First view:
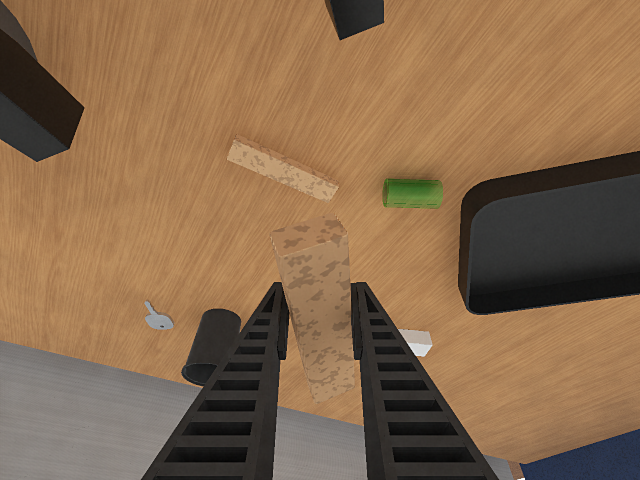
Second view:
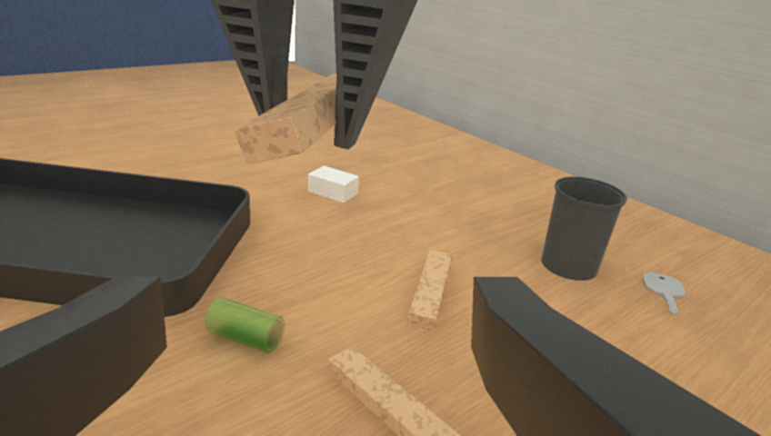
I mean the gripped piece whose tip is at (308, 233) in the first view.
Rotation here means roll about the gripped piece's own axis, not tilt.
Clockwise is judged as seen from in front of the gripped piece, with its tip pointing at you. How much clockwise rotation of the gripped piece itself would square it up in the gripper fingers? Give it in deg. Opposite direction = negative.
20.8
